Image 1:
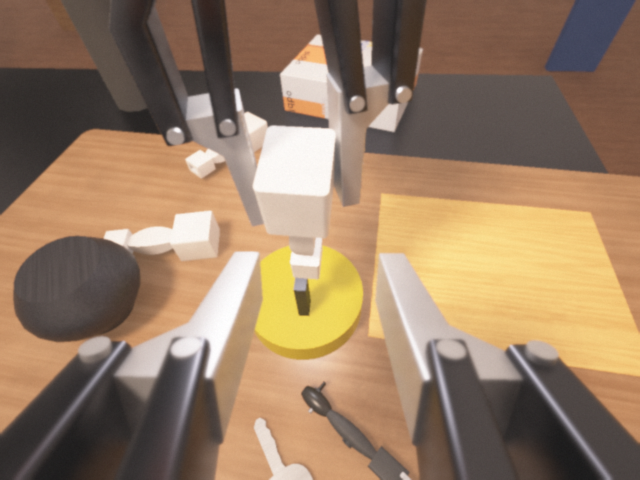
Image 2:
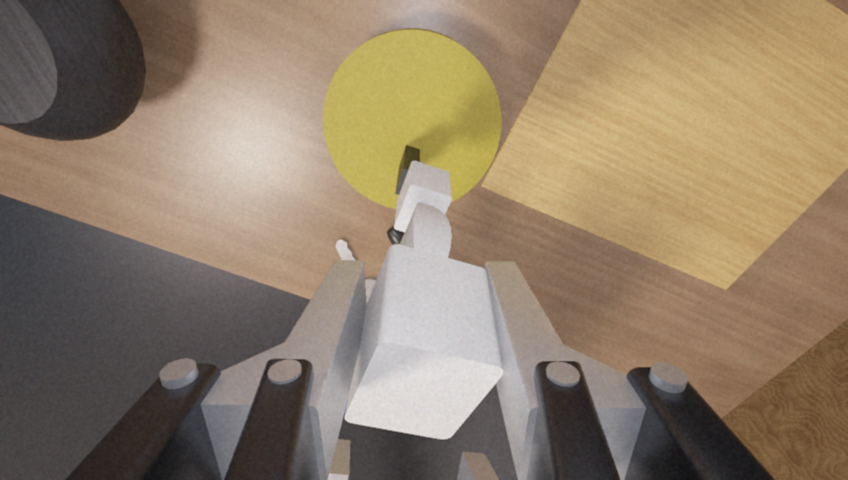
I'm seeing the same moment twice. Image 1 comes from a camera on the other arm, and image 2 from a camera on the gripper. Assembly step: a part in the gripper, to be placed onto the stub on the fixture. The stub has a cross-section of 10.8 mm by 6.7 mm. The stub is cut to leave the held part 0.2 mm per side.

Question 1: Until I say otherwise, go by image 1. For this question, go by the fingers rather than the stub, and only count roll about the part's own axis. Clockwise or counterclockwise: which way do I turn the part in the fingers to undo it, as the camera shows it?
counterclockwise

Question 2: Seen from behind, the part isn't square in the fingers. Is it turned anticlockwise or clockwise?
clockwise

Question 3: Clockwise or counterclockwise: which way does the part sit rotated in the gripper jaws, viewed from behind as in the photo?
Clockwise

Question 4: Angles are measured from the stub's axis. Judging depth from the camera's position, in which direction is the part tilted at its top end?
Toward the camera's position

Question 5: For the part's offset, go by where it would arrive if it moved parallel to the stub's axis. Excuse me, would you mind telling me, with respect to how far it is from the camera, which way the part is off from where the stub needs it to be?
Too far from the camera

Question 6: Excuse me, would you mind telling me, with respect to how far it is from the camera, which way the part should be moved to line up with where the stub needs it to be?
Nearer the camera

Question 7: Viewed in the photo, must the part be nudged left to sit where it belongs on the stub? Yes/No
Yes

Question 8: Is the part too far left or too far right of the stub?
right

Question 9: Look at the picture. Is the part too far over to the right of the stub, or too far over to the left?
right
